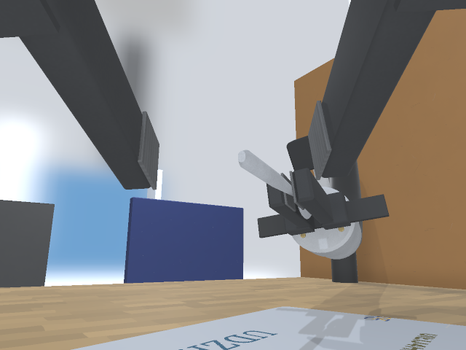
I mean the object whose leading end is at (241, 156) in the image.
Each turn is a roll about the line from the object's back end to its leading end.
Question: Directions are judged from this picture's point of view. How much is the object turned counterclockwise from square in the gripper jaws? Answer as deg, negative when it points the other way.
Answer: -8
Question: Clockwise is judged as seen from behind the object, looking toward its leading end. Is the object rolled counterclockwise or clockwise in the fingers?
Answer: Counterclockwise
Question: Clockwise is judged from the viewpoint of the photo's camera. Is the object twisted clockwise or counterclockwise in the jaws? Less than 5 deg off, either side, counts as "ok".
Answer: Clockwise
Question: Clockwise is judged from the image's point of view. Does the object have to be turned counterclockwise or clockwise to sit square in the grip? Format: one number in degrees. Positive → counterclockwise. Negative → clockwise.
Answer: 8
